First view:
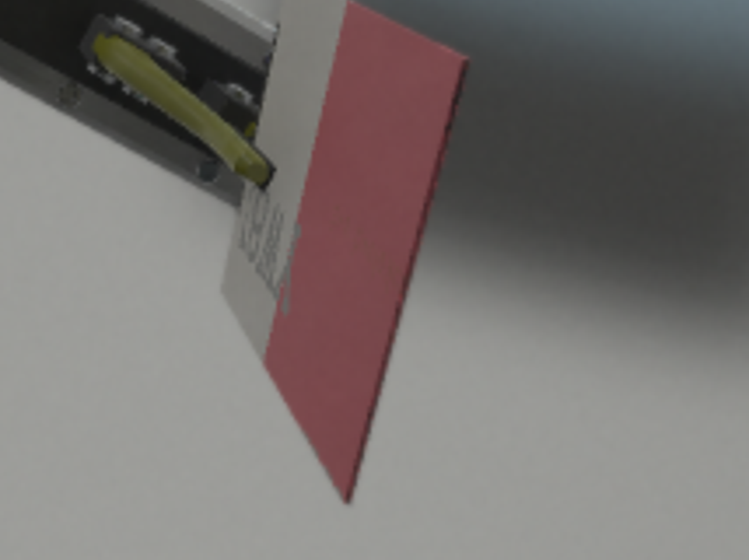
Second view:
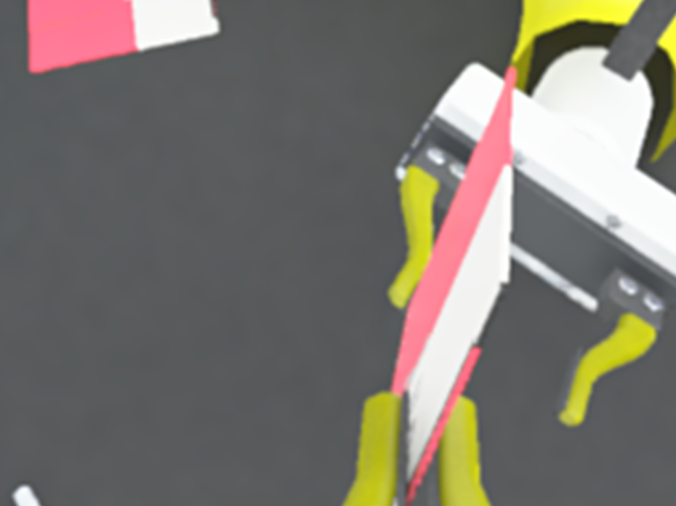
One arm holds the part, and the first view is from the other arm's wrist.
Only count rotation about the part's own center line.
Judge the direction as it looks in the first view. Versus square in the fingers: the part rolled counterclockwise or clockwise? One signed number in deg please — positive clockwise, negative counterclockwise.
-20.3

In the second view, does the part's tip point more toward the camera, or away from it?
Away

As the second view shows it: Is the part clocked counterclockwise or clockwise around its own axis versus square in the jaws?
Clockwise
